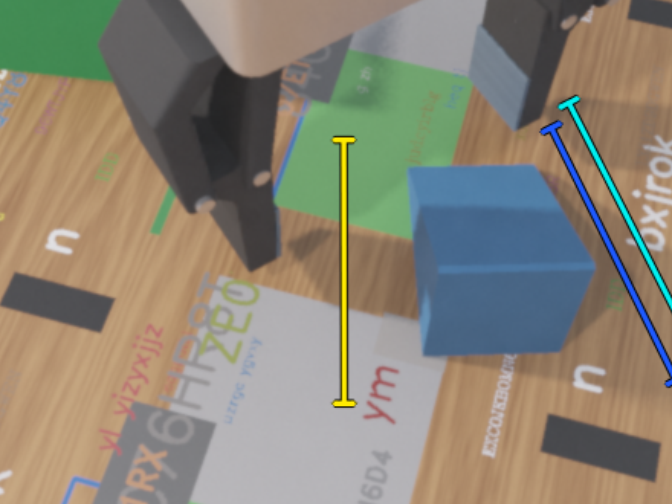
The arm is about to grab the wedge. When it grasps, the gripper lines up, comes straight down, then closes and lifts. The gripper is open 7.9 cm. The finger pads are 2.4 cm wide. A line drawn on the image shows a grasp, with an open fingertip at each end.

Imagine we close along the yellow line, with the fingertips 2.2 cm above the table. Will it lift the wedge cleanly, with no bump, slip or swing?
No.
